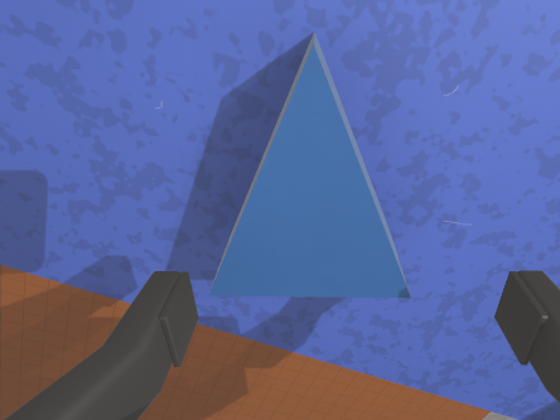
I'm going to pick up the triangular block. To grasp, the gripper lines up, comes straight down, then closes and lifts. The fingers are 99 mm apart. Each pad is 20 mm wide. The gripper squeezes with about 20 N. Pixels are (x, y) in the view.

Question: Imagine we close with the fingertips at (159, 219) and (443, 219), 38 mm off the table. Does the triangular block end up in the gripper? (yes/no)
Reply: yes
